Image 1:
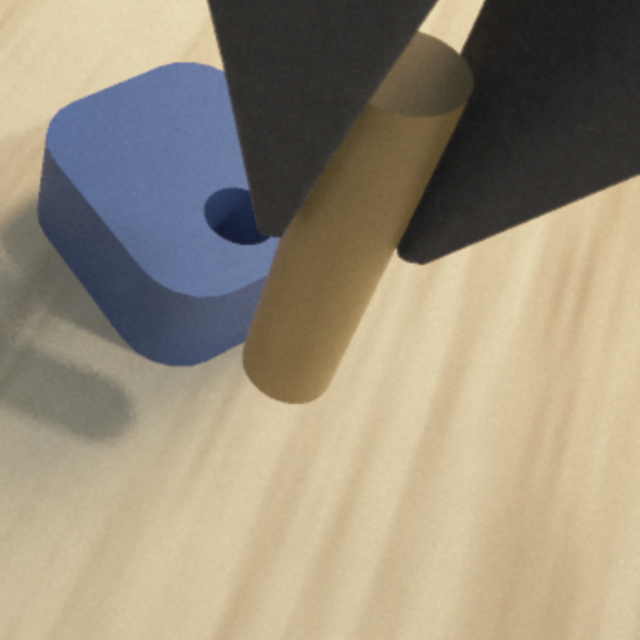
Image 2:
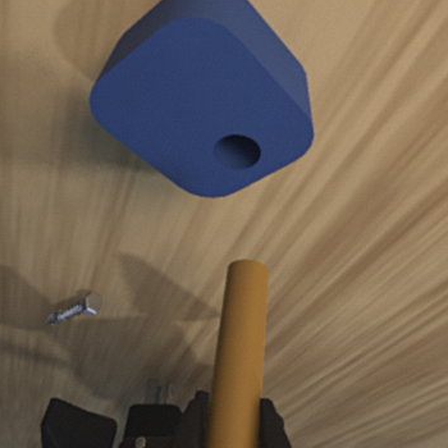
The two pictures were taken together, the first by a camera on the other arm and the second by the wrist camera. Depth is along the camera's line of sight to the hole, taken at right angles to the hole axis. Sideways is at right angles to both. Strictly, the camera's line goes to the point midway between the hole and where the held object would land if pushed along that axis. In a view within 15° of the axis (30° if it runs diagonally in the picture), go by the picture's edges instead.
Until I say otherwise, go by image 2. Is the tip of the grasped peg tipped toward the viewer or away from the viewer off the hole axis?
Toward
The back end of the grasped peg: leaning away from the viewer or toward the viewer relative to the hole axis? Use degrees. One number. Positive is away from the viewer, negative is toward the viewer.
2
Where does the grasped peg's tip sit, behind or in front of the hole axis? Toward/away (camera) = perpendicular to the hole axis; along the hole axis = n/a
Behind
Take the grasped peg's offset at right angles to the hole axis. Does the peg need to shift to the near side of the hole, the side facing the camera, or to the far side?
near
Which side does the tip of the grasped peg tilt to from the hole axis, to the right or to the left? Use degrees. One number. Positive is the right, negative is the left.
3
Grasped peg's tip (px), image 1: (286, 363)
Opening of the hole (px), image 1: (240, 215)
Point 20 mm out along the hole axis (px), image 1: (266, 142)
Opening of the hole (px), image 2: (237, 152)
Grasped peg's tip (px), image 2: (248, 270)
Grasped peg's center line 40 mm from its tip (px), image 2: (232, 426)
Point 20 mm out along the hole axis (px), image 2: (232, 211)
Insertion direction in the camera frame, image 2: [0.04, -0.66, 0.75]
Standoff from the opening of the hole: 13 mm
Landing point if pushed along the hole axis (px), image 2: (249, 235)
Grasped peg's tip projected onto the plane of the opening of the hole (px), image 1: (265, 405)
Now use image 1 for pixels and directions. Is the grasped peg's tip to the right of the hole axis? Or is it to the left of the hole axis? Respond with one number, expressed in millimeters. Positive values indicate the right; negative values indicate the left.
15
